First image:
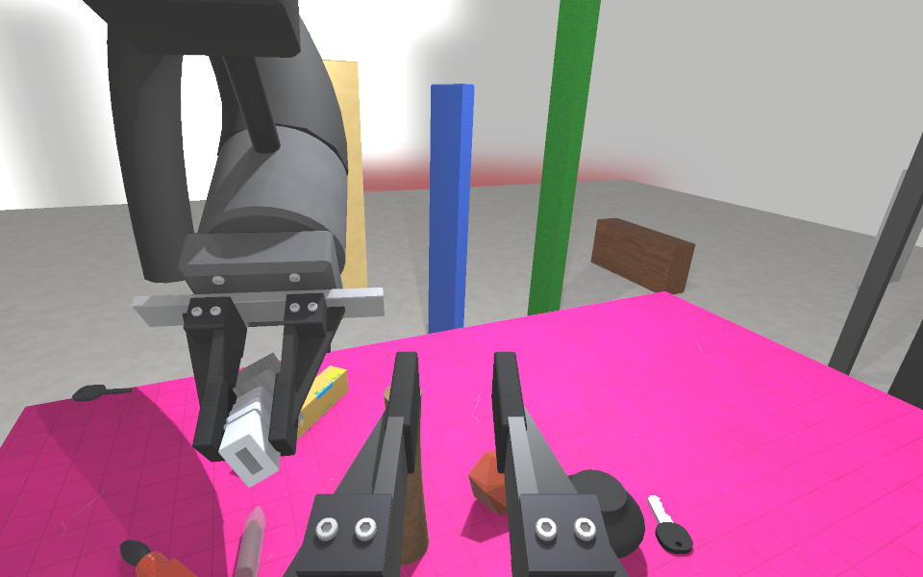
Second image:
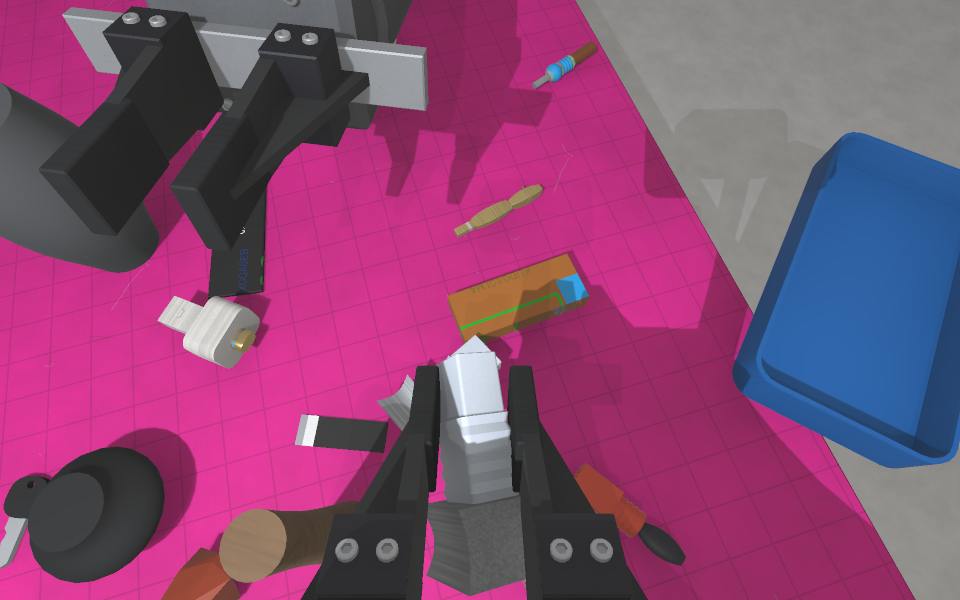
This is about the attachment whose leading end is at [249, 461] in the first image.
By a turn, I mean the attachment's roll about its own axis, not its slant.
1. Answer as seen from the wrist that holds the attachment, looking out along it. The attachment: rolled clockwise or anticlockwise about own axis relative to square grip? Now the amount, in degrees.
25 degrees clockwise
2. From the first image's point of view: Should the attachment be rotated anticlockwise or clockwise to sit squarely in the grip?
Clockwise
